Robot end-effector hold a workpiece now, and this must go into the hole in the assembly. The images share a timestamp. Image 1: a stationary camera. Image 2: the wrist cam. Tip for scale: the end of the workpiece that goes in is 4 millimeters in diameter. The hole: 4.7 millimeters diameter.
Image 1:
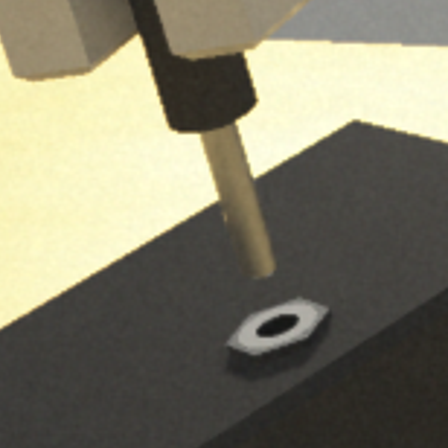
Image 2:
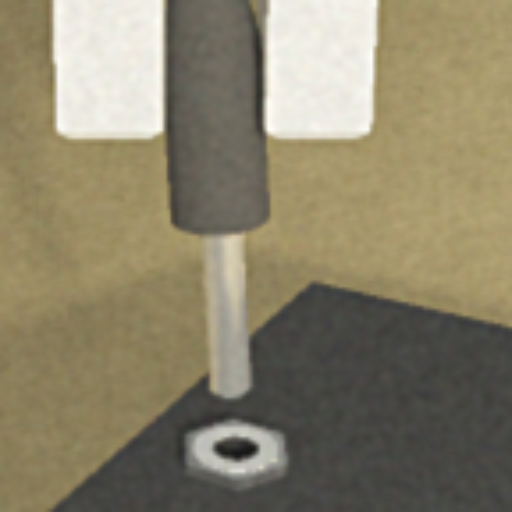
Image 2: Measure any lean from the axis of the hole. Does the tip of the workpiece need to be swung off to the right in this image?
No.

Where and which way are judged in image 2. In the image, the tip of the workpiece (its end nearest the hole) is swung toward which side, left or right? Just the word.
right

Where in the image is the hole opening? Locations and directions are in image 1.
(277, 326)

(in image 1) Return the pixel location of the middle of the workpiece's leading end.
(261, 272)

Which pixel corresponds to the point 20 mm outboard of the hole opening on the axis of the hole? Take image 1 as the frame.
(212, 150)

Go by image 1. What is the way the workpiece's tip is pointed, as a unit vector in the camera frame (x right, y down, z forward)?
[0.27, 0.93, 0.25]

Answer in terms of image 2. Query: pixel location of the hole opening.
(235, 448)

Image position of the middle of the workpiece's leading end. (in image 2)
(230, 390)

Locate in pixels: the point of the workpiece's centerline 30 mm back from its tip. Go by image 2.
(213, 94)

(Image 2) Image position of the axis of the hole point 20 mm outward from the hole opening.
(238, 258)

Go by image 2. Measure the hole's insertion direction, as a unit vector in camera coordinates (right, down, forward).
[0.00, 0.97, 0.23]

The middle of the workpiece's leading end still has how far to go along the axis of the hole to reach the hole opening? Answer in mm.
6.2 mm

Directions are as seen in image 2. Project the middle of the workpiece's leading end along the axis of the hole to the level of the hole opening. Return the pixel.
(230, 447)

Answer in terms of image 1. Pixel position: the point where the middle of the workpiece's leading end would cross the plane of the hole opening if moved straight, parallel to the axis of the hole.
(281, 326)
